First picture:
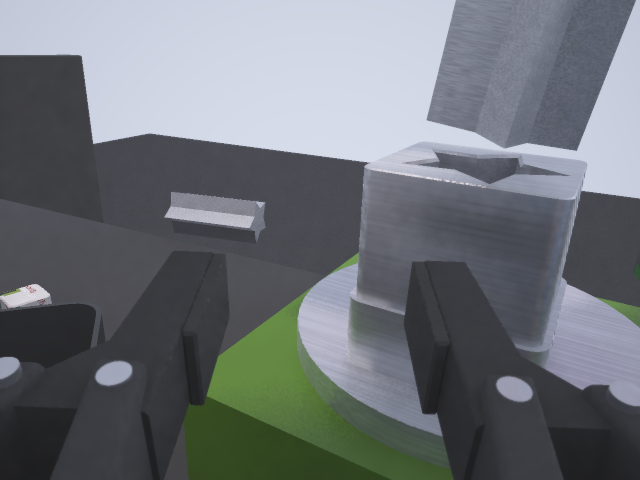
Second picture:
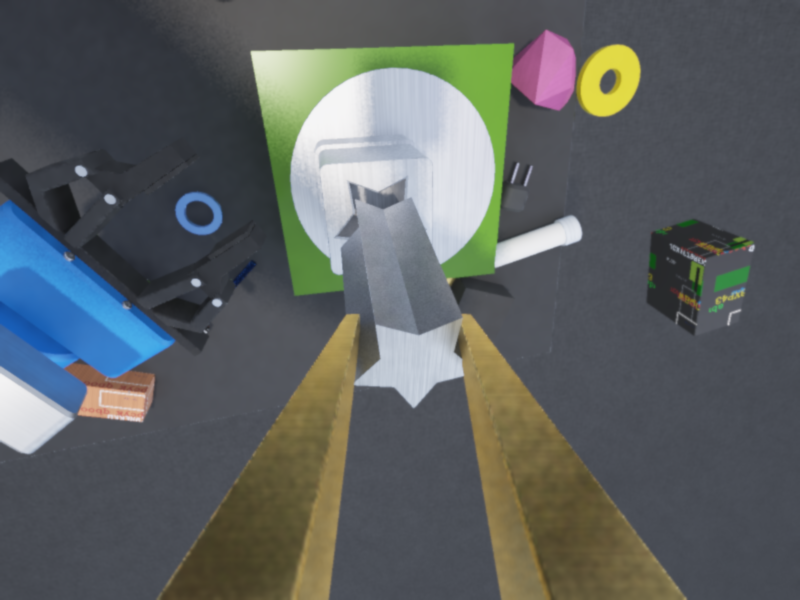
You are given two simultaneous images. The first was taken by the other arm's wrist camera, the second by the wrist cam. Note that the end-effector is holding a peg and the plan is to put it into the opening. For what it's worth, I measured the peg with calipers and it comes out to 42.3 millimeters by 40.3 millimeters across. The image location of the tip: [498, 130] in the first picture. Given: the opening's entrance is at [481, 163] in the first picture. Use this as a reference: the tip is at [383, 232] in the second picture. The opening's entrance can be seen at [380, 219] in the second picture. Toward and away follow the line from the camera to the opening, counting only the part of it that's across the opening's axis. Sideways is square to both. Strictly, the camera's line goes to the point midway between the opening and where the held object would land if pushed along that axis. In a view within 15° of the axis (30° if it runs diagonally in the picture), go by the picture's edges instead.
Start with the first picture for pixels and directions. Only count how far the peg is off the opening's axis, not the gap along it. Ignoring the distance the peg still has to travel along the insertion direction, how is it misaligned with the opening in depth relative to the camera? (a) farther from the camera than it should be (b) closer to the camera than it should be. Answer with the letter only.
b
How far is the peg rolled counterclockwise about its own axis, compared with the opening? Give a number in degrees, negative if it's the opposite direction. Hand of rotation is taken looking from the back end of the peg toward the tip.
-2
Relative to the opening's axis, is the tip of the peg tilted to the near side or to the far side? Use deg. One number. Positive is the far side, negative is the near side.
3
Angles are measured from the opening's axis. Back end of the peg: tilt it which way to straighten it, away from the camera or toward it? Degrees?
Away from the camera, 3°
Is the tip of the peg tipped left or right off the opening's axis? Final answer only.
left
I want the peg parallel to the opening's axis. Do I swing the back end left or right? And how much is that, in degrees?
left, 8°
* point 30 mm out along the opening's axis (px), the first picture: [496, 60]
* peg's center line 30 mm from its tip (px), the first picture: [532, 21]
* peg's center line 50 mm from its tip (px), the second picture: [399, 294]
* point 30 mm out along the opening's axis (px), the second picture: [389, 240]
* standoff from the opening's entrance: 10.7 mm
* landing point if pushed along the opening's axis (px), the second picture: [380, 225]
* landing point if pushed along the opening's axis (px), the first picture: [492, 165]
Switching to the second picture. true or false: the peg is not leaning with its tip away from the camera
true
